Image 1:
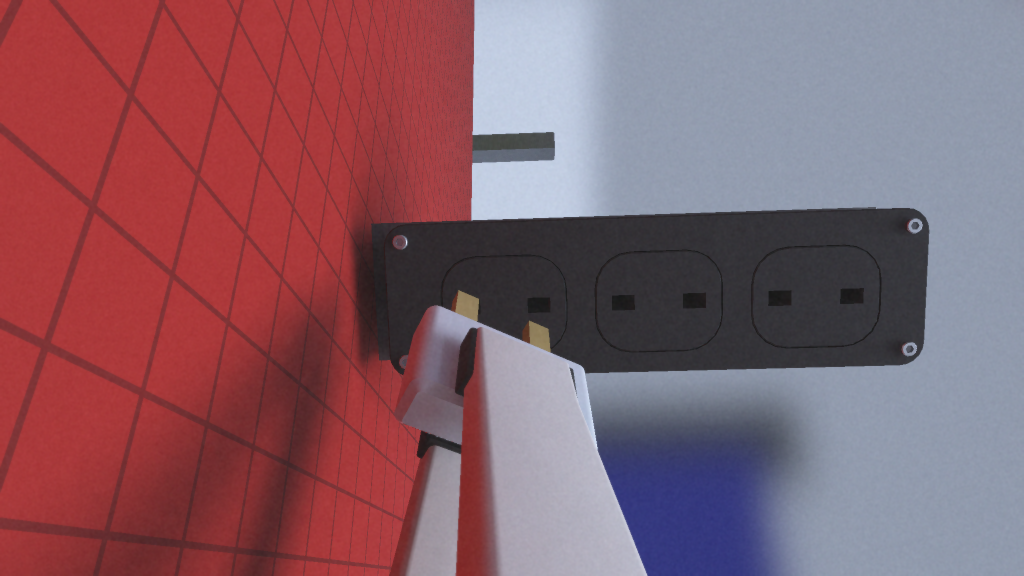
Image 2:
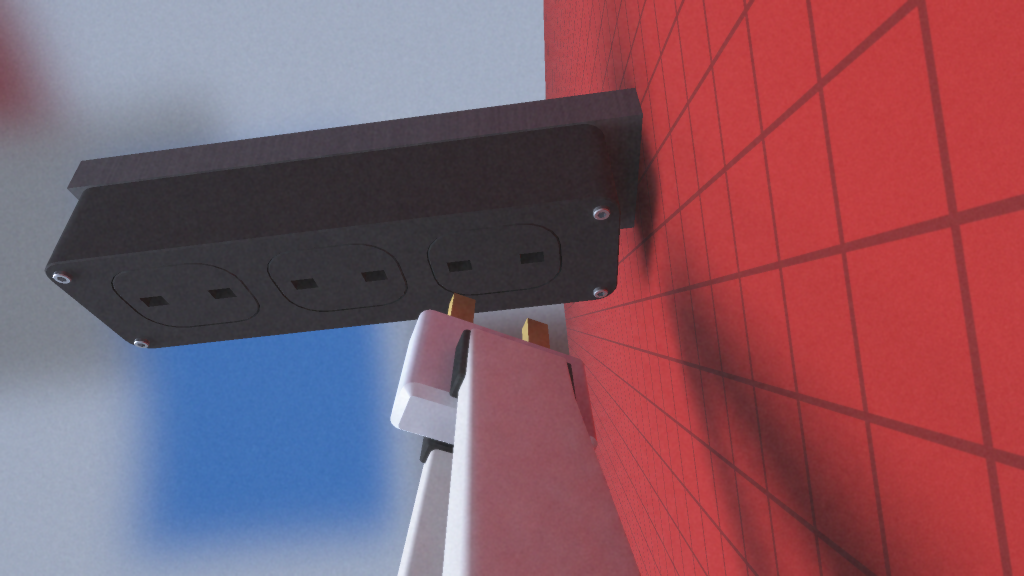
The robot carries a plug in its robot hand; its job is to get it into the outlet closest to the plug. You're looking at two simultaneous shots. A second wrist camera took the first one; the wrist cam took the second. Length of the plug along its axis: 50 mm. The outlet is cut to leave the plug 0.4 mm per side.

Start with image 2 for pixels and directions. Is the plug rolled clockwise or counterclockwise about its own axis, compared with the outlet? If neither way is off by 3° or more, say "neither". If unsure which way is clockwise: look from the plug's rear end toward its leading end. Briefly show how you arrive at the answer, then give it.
Across its leading end, its midline runs from (452, 297) to (544, 329)
Matched to the outlet, that would run from (450, 318) to (548, 308)
So it's rolled about 29° clockwise
So: Clockwise
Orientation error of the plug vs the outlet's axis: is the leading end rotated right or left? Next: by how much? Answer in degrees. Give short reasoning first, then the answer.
Leading end at (499, 313)
10 mm back along its center line: (498, 333)
If it were straight, that would be at (500, 343)
The difference has a component of 1.7 px left
At about 3.68 px/mm, that's 1.7 / 3.68 = 0.5 mm
Its rear end leans asin(0.5 / 10) = 3° that way, so its leading end points right
So: Right, 3°
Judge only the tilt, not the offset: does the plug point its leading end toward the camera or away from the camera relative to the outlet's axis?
Away
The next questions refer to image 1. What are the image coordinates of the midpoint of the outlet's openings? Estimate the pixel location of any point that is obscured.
(503, 306)
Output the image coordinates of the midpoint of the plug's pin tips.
(501, 314)
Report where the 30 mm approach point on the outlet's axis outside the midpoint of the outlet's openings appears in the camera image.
(500, 321)
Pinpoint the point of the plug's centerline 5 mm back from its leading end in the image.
(500, 324)
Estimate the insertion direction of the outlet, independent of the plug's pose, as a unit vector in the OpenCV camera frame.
[0.03, -0.12, 0.99]
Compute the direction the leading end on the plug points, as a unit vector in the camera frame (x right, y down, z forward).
[0.00, -0.51, 0.86]
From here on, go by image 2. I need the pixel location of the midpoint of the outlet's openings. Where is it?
(495, 262)
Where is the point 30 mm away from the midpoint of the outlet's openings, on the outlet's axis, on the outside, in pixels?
(500, 348)
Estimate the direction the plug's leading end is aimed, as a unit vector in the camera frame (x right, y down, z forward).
[0.00, -0.51, 0.86]
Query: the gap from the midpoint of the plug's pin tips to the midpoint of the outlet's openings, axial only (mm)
18.5 mm
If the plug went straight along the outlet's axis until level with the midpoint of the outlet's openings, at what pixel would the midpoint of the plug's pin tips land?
(496, 262)
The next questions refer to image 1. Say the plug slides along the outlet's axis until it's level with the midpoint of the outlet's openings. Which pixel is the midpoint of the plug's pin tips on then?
(503, 305)
